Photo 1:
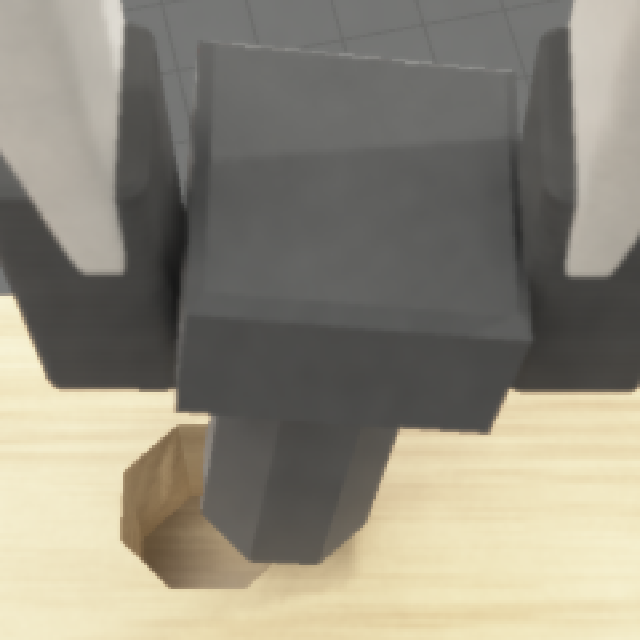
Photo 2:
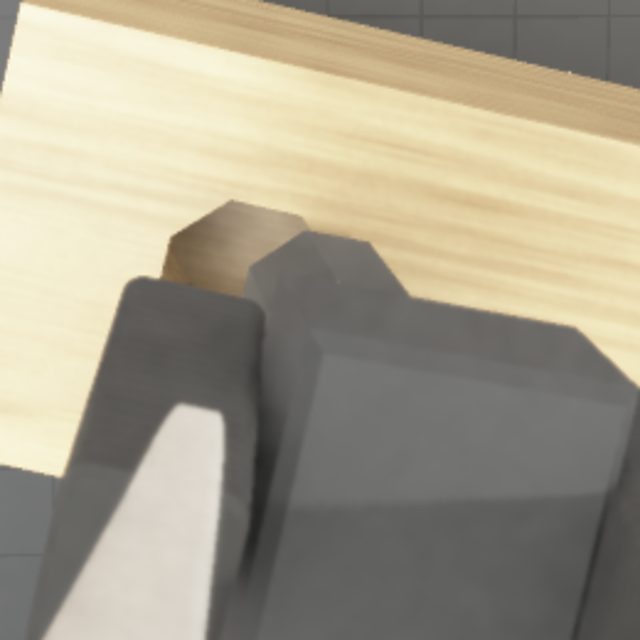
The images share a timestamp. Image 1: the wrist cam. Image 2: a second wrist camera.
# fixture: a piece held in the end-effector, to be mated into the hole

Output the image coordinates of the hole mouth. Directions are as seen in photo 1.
x=210, y=505
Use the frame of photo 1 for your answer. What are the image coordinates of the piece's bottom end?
x=283, y=492
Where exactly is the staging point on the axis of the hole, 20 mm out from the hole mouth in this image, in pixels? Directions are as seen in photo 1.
x=191, y=401
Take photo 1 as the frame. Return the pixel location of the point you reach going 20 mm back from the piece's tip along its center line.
x=314, y=370
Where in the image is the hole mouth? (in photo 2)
x=246, y=290
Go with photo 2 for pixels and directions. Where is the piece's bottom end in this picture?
x=317, y=310
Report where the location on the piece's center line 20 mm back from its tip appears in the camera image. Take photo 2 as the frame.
x=363, y=393
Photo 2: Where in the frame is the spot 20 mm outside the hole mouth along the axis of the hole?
x=237, y=379
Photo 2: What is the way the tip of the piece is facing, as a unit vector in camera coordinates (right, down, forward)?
[-0.17, -0.08, 0.98]
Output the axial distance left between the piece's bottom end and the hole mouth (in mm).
2.1 mm
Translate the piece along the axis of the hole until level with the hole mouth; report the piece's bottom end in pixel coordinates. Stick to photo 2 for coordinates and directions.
x=317, y=302
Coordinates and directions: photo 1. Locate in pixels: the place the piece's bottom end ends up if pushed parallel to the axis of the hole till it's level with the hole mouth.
x=284, y=502
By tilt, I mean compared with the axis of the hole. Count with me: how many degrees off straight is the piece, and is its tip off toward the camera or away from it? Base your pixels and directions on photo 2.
2 degrees, away from the camera.
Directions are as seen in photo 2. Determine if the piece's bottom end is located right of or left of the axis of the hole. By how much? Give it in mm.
Right, 6.1 mm
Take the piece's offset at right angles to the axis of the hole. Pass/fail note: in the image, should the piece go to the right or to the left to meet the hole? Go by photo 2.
To the left
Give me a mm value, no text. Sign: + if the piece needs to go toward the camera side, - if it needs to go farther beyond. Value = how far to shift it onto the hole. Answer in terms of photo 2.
0.9
